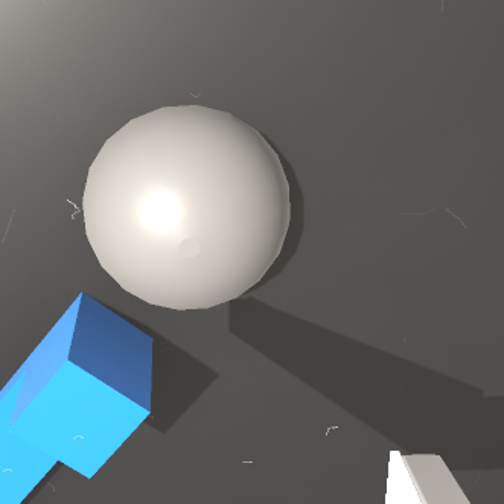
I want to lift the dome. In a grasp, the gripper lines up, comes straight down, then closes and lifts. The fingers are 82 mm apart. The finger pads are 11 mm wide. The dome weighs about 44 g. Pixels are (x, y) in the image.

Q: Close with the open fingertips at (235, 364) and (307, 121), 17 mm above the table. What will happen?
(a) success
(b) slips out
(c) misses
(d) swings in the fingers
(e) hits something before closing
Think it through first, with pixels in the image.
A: Way in: clear.
The fingers overlap it by 8 mm from their tips.
They meet a corner or a slope.
That's too steep for friction to hold.
Answer: b
